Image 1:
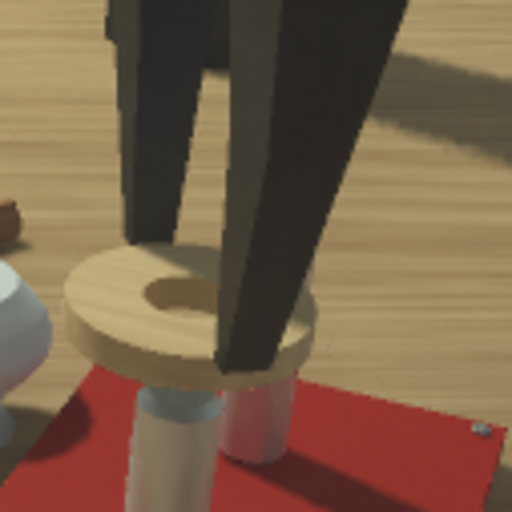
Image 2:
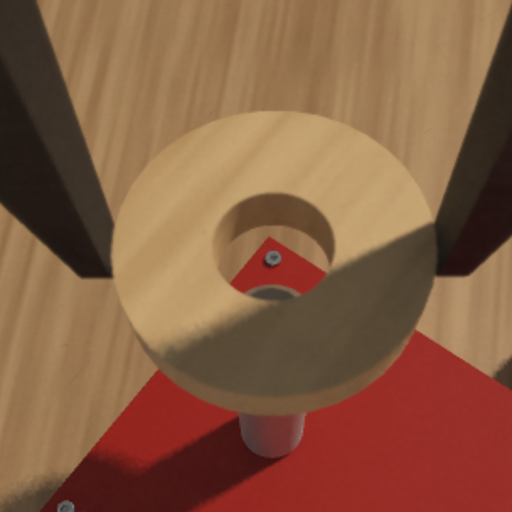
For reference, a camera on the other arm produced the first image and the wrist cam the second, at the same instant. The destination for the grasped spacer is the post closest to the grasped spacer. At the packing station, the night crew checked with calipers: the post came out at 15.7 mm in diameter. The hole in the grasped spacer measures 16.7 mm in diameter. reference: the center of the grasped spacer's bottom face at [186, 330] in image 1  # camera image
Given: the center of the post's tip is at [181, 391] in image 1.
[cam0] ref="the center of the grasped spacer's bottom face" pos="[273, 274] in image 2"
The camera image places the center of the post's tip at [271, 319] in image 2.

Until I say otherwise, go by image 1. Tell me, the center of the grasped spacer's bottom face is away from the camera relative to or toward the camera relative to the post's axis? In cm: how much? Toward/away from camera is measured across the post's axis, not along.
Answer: Away, 0.03 cm
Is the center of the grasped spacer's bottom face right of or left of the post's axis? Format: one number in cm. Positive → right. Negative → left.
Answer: -0.02
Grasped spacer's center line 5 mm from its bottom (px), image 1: [189, 305]
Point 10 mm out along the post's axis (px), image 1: [187, 341]
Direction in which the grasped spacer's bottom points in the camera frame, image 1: [-0.07, 0.87, 0.48]
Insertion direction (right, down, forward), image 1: [-0.07, 0.87, 0.48]
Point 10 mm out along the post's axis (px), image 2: [271, 284]
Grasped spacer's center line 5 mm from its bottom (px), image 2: [273, 252]
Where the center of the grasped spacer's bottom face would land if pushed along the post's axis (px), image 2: [273, 318]
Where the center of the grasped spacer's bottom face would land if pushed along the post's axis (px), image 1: [179, 390]
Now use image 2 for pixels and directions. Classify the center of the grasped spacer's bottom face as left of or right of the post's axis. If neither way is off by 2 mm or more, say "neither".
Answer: neither
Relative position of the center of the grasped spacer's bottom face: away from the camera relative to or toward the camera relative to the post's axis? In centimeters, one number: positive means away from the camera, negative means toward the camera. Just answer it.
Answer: 0.01
